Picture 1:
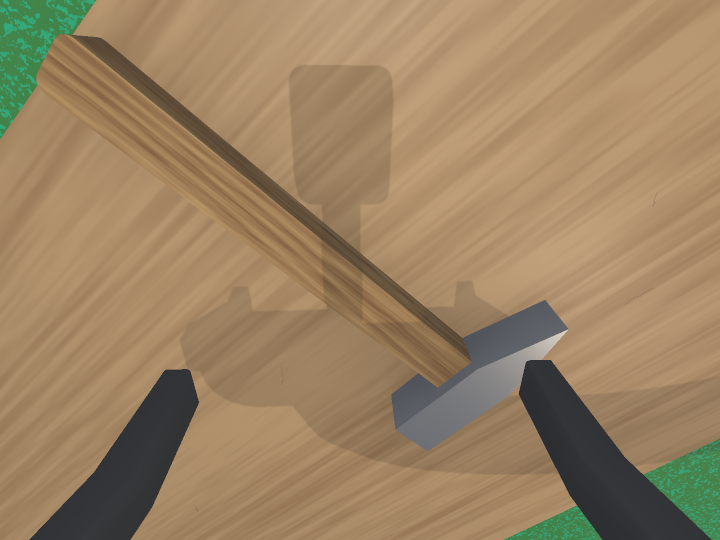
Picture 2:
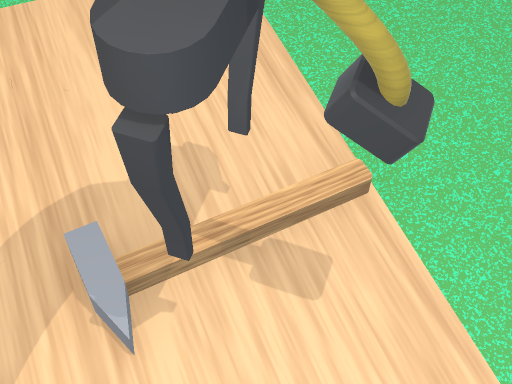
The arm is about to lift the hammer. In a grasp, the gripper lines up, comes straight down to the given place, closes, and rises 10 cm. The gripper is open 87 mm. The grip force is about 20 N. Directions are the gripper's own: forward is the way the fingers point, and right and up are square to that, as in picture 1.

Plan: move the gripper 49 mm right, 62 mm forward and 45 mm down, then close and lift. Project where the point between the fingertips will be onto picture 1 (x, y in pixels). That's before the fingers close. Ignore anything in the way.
(466, 357)

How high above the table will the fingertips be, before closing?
8 mm

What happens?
It's held firmly, and lifts cleanly.
